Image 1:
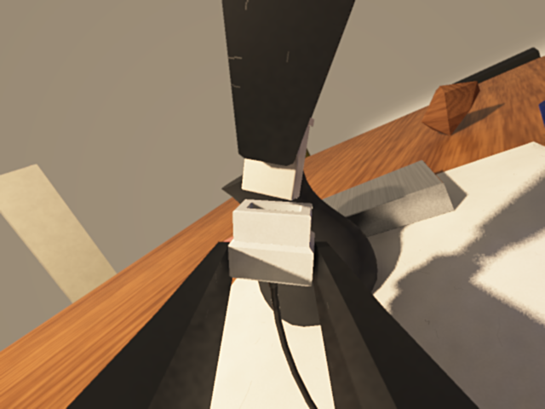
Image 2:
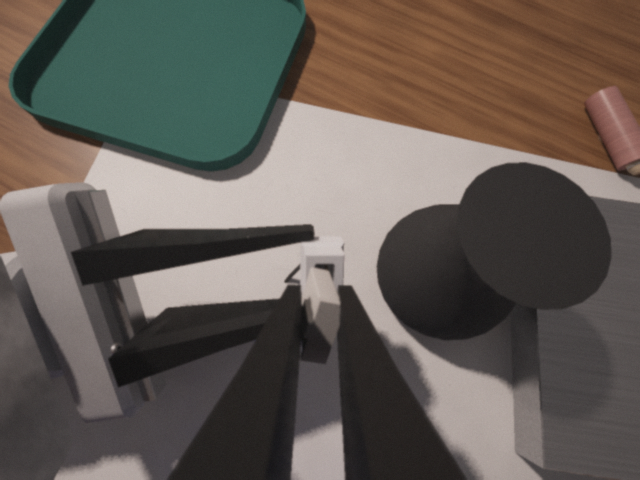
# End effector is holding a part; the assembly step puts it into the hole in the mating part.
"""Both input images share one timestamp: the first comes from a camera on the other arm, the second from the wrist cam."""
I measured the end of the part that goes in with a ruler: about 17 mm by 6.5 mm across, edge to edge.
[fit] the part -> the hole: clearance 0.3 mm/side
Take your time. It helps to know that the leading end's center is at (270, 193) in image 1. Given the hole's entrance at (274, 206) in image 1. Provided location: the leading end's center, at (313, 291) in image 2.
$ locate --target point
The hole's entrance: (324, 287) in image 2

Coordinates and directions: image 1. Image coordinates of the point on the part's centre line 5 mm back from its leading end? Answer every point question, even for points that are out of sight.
(272, 177)
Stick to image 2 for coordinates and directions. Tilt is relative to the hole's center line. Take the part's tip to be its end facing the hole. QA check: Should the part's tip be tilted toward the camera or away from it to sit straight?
The tip should be tilted 7° away from the camera.
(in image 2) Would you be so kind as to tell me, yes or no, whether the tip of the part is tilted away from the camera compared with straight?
No
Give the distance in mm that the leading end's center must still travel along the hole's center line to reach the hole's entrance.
6 mm
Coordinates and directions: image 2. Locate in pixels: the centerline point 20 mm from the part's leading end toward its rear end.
(321, 326)
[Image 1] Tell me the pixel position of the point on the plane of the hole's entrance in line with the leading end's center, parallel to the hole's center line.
(269, 210)
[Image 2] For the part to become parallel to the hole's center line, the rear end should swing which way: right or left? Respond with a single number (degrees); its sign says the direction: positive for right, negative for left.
-3
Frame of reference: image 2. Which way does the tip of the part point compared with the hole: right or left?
Left
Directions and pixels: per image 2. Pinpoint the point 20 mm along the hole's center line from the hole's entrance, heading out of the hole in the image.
(329, 313)
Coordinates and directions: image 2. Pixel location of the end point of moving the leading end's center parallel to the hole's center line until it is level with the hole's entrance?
(312, 285)
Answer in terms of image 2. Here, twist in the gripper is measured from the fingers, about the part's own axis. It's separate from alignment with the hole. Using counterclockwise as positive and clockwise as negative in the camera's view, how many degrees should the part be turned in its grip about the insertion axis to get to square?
+16°
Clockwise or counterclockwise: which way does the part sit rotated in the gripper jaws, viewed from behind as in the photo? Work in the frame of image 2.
Clockwise
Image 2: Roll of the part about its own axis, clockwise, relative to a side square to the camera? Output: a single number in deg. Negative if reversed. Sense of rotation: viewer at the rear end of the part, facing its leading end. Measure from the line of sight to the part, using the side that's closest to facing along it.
28
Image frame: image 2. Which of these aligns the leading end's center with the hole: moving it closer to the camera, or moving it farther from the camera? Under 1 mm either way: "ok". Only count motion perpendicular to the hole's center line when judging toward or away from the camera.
farther
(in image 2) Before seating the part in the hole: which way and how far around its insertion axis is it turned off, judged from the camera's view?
clockwise 15°
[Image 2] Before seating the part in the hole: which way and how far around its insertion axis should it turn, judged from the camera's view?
counterclockwise 15°
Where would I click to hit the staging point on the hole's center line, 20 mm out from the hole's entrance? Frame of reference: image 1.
(275, 144)
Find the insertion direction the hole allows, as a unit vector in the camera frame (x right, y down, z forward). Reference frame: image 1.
[-0.01, 0.96, 0.29]
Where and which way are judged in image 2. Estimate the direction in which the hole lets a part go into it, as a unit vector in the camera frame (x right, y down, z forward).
[-0.06, -0.22, 0.97]
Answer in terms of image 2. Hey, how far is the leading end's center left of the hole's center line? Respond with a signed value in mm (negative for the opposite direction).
4
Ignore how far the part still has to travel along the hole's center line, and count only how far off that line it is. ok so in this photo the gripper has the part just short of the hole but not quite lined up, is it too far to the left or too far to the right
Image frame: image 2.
too far to the left
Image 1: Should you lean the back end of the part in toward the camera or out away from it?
toward
